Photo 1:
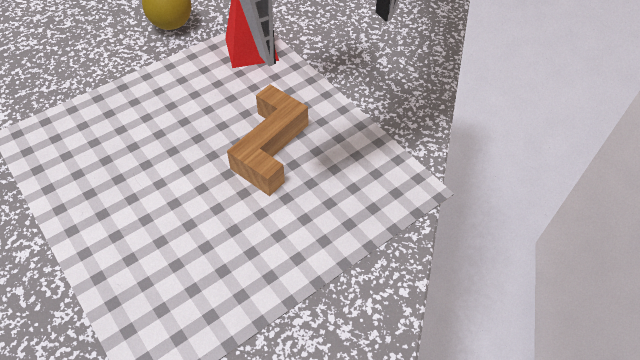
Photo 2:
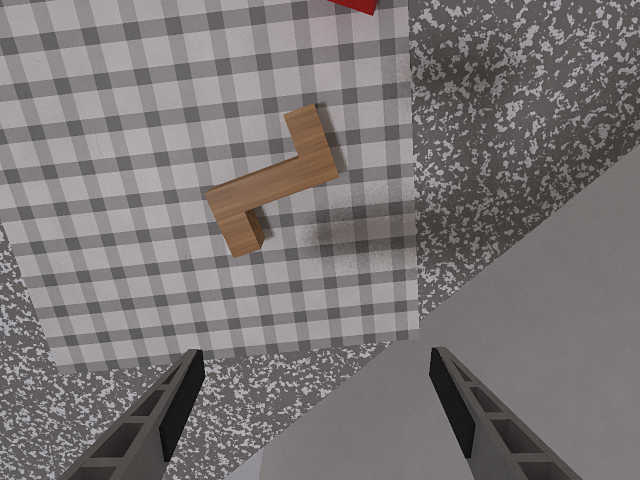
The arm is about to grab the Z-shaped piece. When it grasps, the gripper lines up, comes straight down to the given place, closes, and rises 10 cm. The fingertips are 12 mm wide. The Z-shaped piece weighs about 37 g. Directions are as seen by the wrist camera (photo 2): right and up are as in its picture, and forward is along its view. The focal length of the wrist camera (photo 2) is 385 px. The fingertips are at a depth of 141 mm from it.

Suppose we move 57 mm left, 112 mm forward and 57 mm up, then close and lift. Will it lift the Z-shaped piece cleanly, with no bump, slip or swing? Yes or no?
Yes

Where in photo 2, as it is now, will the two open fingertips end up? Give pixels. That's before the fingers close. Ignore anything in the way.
(168, 221) and (294, 221)

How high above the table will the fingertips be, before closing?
14 mm
